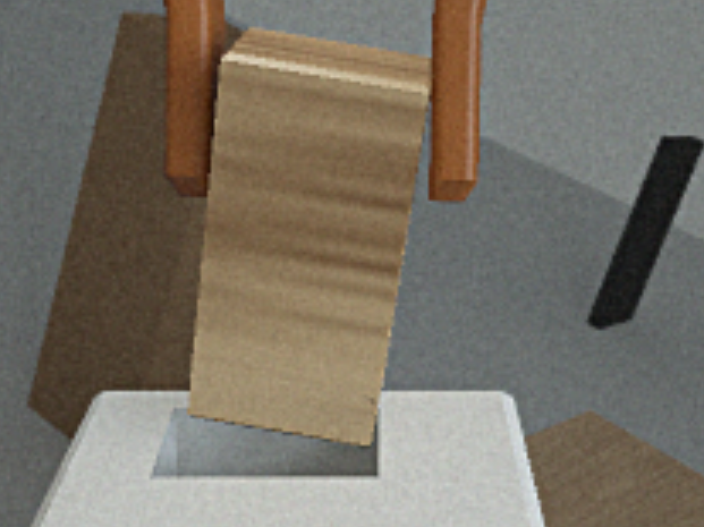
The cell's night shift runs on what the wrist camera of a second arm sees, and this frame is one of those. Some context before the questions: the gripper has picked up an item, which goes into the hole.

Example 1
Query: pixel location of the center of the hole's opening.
[270, 441]
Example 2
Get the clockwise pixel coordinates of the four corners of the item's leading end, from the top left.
[215, 368], [374, 396], [364, 447], [193, 417]
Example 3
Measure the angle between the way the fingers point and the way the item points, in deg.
23 deg
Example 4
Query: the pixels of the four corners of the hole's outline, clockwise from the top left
[173, 408], [378, 408], [379, 478], [149, 478]
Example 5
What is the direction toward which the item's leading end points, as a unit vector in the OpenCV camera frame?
[-0.14, 0.90, 0.41]
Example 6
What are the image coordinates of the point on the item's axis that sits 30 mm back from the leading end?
[321, 151]
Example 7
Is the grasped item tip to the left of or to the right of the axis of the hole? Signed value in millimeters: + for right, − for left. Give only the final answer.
2
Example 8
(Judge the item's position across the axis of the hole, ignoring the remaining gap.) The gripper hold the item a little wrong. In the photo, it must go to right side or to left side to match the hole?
Left side
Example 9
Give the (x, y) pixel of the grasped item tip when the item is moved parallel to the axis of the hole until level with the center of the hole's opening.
[287, 423]
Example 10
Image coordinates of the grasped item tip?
[287, 406]
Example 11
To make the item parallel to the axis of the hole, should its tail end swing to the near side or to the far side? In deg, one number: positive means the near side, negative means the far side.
-5
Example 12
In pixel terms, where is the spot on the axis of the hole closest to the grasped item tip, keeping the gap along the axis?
[270, 423]
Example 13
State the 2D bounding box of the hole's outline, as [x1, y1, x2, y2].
[149, 408, 379, 478]
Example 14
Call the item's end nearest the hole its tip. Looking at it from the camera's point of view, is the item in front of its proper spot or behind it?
behind
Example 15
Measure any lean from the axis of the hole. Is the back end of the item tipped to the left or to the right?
right
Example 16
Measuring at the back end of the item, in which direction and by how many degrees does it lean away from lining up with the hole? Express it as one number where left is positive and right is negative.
-8°
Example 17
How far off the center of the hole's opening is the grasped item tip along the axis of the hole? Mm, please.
2 mm
